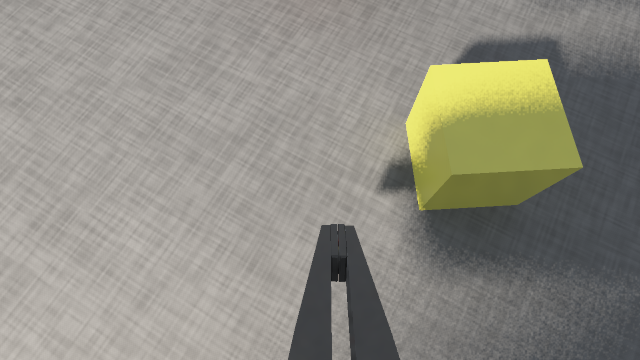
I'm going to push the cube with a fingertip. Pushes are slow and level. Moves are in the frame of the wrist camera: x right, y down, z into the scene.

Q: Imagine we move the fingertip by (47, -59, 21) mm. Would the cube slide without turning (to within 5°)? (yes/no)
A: no
